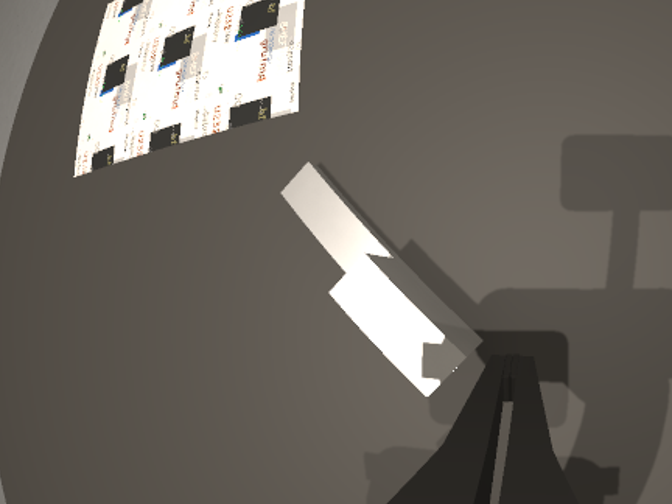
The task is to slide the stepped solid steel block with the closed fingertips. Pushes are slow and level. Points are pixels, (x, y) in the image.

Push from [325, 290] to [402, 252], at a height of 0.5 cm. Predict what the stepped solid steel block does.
It slides, and turns clockwise by about 35° (seen from above).
